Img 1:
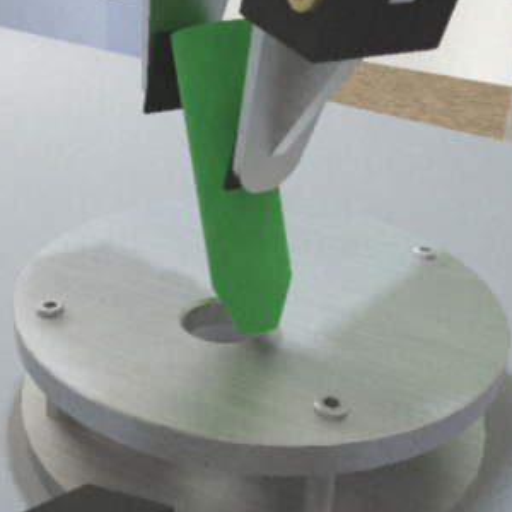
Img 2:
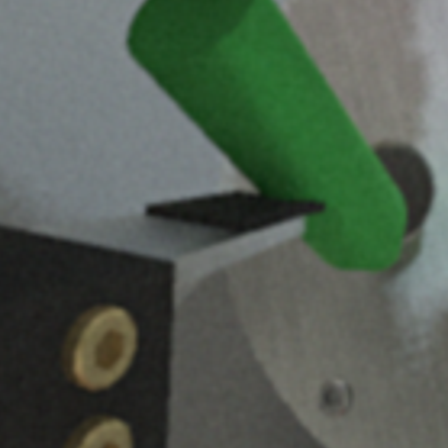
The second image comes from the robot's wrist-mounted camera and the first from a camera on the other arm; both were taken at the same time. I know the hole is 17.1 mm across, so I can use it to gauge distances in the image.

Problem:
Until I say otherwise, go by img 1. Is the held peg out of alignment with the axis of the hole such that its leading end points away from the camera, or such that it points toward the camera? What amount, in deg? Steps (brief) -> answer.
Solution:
If it were straight, the held peg would be seen about 58° from end-on
It's seen about 74° from end-on
Its back end leans 74 - 58 = 16° away from the camera, so its leading end points toward the camera
So: toward, 16°

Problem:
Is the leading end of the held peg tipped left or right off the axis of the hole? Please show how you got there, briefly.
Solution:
Leading end at (258, 327)
50 mm back along its center line: (220, 77)
If it were straight, that would be at (277, 77)
The difference has a component of 58.3 px left
At about 5.52 px/mm, that's 58.3 / 5.52 = 10.6 mm
Its back end leans asin(10.6 / 50) = 12° that way, so its leading end points right
So: right

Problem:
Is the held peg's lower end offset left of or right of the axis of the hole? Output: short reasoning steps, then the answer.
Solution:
Leading end at (258, 327), hole at (222, 318)
Gap along the axis ≈ 2.4 mm
Pushed straight in, it lands at (258, 337)
Its miss has a component of 36.3 px right
Scale that way ≈ 4.83 px/mm
Offset = 36.3 / 4.83 = 7.5 mm
So: right

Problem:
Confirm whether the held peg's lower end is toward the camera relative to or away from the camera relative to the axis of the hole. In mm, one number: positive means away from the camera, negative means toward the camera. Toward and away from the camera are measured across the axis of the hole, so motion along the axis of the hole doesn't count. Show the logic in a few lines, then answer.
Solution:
Img 1: leading end at (258, 327), hole at (222, 318)
Img 2: leading end at (378, 248), hole at (385, 192)
Let g be the gap along the axis, d the offset away from img 1's camera, and s the offset to the right in img 1
s ≈ 7.5 mm
In img 1 it looks -1.3 mm out along the axis: 0.86 g + 0.52 d - 0.02 s = -1.3
In img 2 it looks 9.1 mm across the axis (down is positive): -0.9 d + 0.44 s = 9.1
Solving: g = 2.6 mm, d = -6.4 mm
So: -6.4
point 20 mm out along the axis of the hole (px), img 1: (227, 232)
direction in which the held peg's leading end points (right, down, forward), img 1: [0.16, 0.98, 0.13]
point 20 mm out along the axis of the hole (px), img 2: (330, 169)
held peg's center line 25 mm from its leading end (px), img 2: (318, 171)
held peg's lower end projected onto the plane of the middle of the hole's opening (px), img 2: (384, 250)

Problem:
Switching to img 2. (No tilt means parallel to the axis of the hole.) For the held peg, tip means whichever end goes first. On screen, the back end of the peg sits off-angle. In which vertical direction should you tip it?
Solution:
Down

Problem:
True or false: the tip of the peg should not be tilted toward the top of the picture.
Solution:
False
